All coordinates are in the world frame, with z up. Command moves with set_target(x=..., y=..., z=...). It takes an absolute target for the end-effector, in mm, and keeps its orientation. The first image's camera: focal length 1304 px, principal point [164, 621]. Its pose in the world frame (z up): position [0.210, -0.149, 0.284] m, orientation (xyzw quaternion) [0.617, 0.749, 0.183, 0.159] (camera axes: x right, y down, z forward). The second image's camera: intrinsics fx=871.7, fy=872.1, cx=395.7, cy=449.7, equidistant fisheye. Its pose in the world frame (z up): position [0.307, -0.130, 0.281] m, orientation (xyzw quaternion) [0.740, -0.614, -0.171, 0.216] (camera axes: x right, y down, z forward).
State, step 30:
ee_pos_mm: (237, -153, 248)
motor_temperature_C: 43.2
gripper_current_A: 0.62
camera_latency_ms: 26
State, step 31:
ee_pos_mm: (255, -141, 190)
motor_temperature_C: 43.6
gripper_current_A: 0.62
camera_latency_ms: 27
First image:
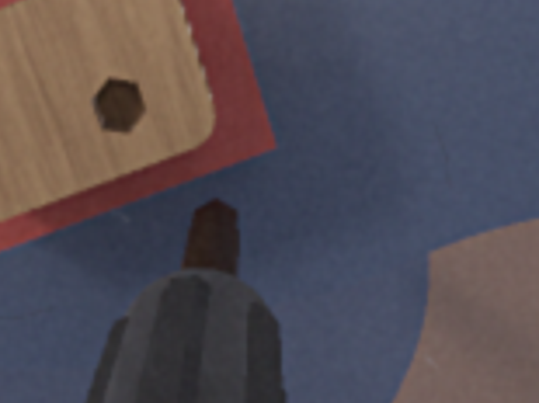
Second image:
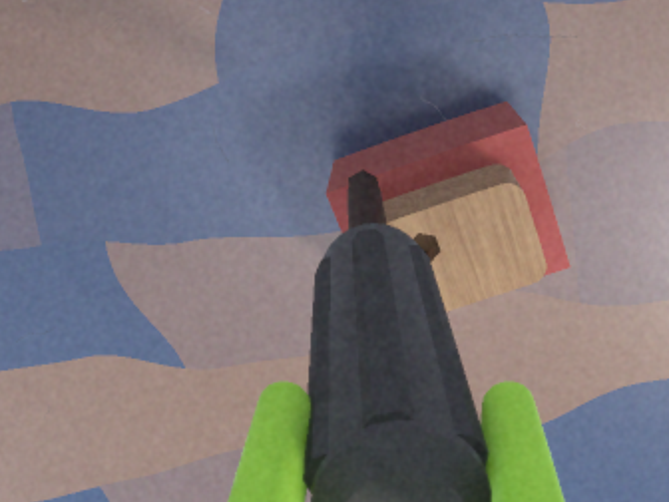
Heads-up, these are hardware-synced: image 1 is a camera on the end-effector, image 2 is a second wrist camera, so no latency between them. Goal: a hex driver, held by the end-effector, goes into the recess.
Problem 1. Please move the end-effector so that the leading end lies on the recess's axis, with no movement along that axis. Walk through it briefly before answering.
Now at (255, -141, 190)
Move by (-14, -19, 0)
x: 255 - 14 = 241
y: -141 - 19 = -160
z: 190 + 0 = 190
=> set_target(x=241, y=-160, z=190)
